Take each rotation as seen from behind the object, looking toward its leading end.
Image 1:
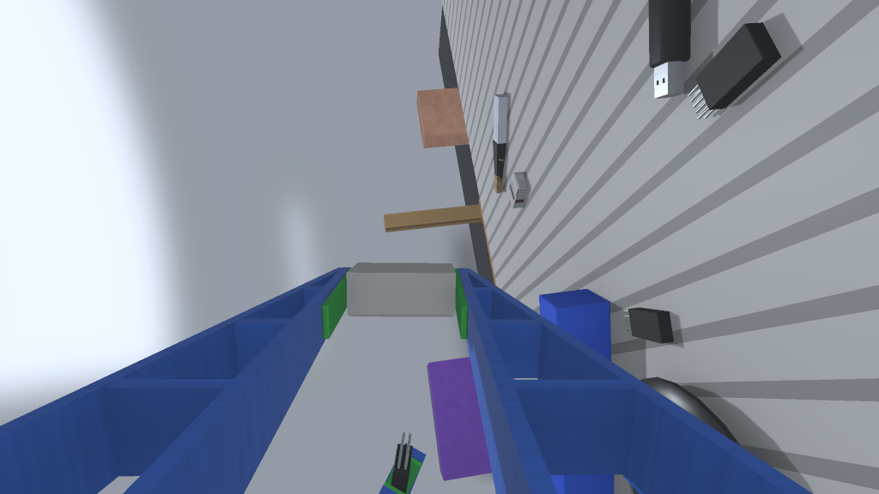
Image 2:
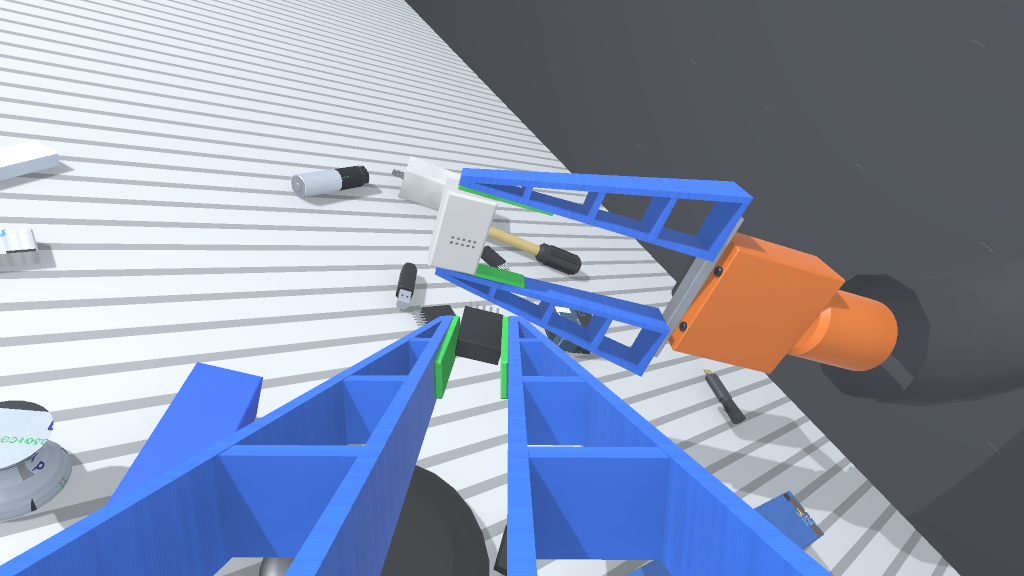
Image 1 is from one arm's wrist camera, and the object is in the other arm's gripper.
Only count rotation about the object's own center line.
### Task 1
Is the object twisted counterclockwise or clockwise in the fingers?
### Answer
Clockwise
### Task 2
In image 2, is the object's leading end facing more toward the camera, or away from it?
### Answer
Away
